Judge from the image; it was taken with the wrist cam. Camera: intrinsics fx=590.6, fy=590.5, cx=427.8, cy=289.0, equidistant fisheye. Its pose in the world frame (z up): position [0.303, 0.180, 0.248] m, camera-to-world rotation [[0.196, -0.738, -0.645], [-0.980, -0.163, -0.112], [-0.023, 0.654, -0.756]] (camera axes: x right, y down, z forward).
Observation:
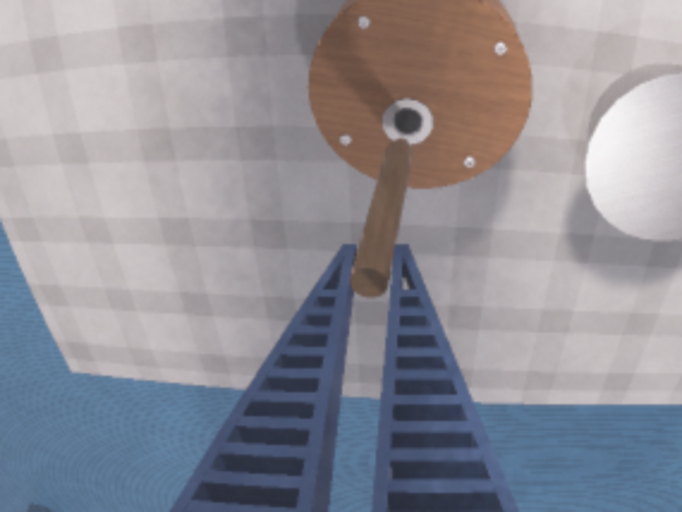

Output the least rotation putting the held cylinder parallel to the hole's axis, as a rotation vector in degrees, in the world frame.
[3, 0, 0]

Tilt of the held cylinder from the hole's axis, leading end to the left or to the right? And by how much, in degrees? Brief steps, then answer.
Leading end at [401, 144]
50 mm back along its center line: [383, 218]
If it were straight, that would be at [391, 219]
The difference has a component of 7.7 px to the left
At about 3.32 px/mm, that's 7.7 / 3.32 = 2.3 mm
Its rear end leans asin(2.3 / 50) = 3° that way, so its leading end points to the right
Answer: 3° right

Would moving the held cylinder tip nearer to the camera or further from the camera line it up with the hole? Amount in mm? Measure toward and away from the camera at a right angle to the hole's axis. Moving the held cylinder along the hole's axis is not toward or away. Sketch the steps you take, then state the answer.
Leading end at [401, 144], hole at [407, 122]
Gap along the axis ≈ 10.5 mm
Pushed straight in, it lands at [403, 132]
Its miss has a component of 10.5 px further from the camera
Scale that way ≈ 2.32 px/mm
Offset = 10.5 / 2.32 = 4.5 mm
Answer: 4.5 mm nearer

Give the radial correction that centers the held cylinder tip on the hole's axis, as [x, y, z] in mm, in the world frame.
[4.6, -0.8, 0.0]

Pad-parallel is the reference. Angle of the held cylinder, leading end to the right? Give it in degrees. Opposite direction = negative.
4

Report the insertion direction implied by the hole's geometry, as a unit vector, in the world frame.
[0.00, 0.00, -1.00]

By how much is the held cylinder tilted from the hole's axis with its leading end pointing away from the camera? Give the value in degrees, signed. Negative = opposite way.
0

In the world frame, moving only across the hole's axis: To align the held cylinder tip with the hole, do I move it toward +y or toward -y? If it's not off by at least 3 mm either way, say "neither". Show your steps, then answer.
Move to the right ≈ 1.1 mm, along [0.06, -1.00, 0.00]
Move further from the camera ≈ -4.5 mm, along [-1.00, -0.06, 0.00]
y: 1.1 × -1.0 + -4.5 × -0.06 = -0.8 mm
Answer: neither
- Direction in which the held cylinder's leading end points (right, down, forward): [0.07, -0.65, 0.76]
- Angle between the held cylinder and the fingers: 4°
